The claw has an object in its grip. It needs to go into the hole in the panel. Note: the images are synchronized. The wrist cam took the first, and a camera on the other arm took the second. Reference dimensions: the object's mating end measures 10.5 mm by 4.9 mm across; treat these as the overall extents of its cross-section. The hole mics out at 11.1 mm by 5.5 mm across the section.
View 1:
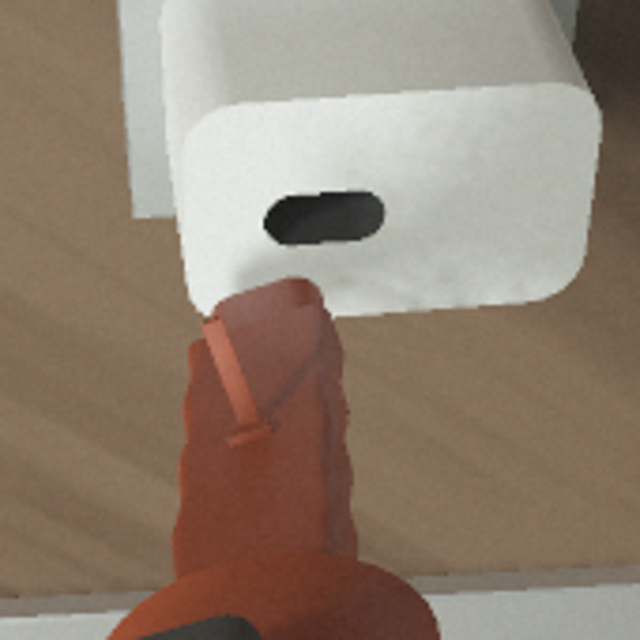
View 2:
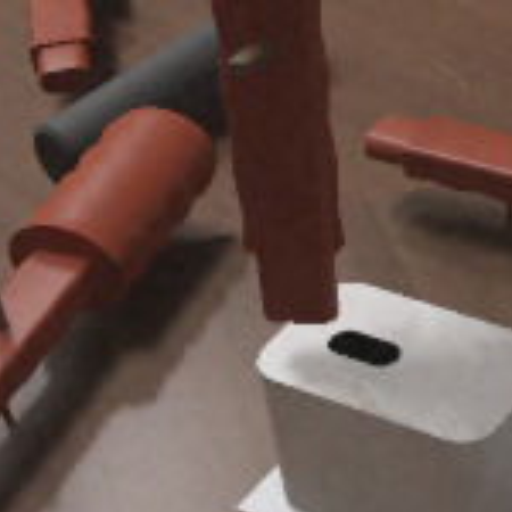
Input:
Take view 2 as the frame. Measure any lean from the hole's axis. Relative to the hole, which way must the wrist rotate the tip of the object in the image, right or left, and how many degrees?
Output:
Right, 3 degrees
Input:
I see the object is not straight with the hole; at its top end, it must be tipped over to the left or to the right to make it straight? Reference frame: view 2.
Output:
It must be tipped to the left.
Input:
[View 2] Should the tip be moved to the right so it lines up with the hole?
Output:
yes
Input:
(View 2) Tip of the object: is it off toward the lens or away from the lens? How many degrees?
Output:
Toward the lens, 14°
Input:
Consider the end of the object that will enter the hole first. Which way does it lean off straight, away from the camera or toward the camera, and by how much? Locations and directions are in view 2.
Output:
Toward the camera, 14°
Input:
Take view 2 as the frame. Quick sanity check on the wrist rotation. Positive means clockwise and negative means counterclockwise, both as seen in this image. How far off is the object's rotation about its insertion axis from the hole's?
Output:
-17°
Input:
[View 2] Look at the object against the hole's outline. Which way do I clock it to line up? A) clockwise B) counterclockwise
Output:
A
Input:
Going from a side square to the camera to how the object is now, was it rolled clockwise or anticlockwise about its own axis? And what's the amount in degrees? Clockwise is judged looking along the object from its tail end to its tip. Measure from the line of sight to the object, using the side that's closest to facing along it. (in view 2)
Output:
clockwise, 21°
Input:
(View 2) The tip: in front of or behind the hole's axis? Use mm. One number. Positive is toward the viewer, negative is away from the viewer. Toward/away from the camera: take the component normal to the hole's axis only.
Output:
0.0
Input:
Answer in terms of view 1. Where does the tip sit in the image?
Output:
(266, 309)
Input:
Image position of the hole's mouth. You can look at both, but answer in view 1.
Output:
(324, 218)
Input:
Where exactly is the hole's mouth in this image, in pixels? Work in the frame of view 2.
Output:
(364, 348)
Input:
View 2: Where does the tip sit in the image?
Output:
(302, 316)
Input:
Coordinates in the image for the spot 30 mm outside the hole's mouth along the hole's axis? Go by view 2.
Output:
(337, 141)
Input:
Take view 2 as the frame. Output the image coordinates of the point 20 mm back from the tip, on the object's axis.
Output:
(284, 160)
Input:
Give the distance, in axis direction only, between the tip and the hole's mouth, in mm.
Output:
6.3 mm
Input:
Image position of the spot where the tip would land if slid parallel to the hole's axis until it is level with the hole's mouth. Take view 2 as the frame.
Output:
(308, 356)
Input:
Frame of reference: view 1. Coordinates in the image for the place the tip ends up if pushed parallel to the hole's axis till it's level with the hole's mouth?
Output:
(258, 267)
